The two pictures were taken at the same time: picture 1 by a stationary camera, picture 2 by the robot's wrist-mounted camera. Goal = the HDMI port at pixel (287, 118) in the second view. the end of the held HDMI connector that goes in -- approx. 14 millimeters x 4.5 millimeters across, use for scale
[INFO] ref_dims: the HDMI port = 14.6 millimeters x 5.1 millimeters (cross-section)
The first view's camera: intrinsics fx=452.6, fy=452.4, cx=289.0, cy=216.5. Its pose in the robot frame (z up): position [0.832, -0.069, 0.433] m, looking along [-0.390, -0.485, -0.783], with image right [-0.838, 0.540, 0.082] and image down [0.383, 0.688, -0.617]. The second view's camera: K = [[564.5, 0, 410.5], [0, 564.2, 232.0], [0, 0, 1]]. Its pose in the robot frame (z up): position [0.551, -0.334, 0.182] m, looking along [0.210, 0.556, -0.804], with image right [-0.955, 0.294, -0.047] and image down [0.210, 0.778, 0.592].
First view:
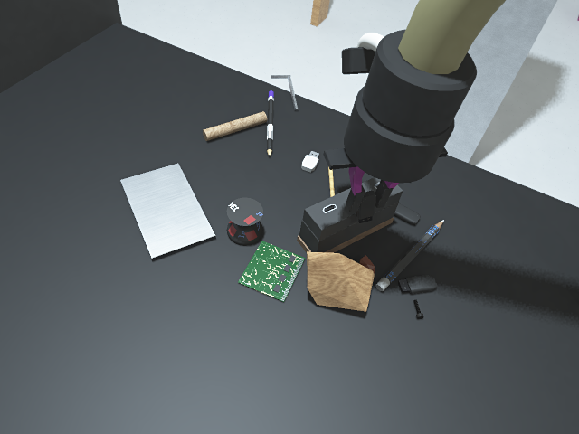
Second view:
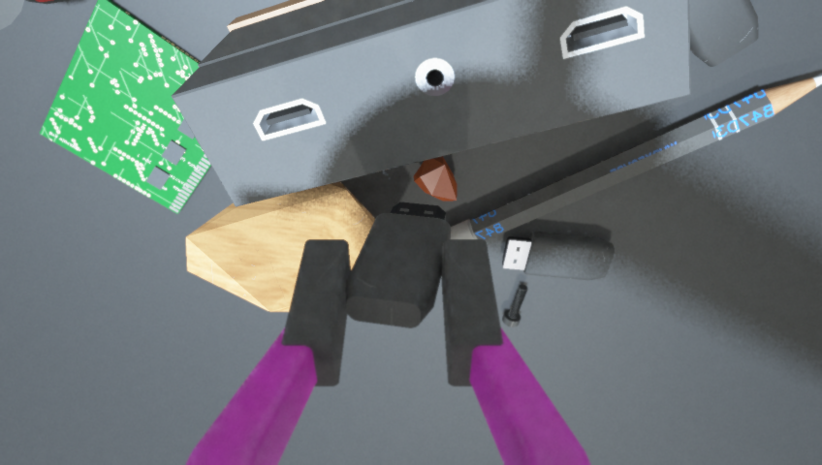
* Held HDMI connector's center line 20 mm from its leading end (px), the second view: (404, 253)
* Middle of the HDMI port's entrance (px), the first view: (329, 208)
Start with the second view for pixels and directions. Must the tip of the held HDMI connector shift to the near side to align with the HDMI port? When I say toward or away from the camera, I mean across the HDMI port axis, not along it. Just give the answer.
Yes
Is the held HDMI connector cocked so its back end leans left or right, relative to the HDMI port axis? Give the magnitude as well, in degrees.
Left, 9°
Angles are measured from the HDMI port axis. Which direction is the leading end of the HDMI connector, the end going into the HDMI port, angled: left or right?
right
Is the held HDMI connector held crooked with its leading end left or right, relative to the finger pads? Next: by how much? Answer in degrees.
Right, 11°
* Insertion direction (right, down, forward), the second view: [0.05, -0.59, 0.80]
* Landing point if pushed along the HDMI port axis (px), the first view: (364, 221)
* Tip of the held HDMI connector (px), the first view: (365, 220)
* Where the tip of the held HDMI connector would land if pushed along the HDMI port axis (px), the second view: (419, 208)
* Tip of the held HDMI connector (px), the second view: (419, 210)
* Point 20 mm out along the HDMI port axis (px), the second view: (266, 159)
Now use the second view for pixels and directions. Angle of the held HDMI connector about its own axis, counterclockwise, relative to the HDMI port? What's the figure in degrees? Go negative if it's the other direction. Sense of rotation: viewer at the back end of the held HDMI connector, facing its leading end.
-17
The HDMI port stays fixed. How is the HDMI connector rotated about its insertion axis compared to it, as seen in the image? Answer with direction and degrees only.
clockwise 17 degrees
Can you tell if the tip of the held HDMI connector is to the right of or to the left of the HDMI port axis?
Right
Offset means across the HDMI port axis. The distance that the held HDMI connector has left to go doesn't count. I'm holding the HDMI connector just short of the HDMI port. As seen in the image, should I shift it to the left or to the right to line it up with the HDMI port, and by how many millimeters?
To the left, 36.9 mm
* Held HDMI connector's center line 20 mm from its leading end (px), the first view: (366, 208)
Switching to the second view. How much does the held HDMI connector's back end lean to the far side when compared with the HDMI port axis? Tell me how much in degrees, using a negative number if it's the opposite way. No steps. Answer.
-2
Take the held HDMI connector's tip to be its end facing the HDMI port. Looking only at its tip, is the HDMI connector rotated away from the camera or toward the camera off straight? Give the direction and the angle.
Away from the camera, 2°
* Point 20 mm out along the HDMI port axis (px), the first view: (332, 196)
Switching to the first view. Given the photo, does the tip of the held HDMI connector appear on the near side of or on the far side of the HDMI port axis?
Near side
